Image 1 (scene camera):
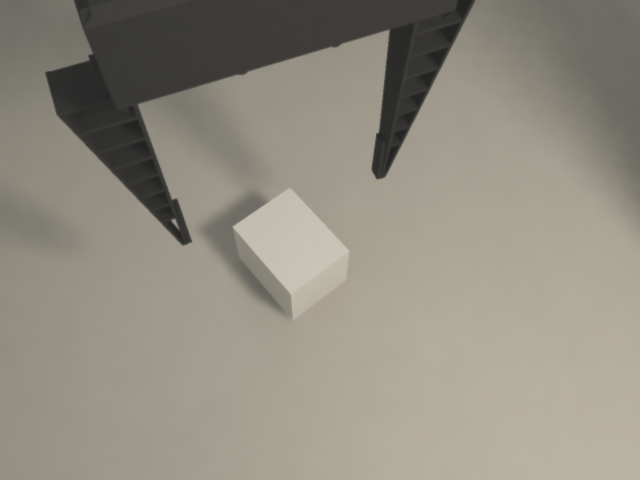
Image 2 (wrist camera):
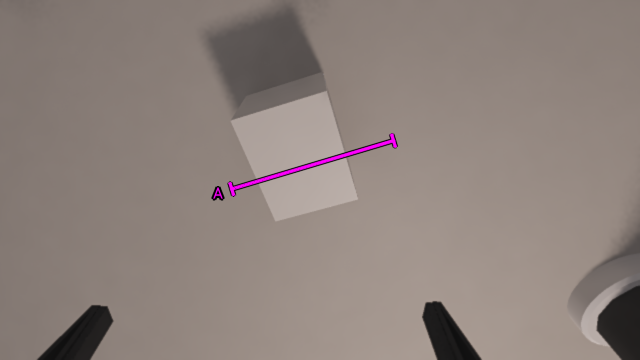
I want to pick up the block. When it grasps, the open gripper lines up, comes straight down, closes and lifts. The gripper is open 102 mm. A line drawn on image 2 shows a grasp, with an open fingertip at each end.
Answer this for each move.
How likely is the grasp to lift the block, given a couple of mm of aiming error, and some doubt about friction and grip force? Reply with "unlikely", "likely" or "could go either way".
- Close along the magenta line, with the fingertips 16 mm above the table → likely
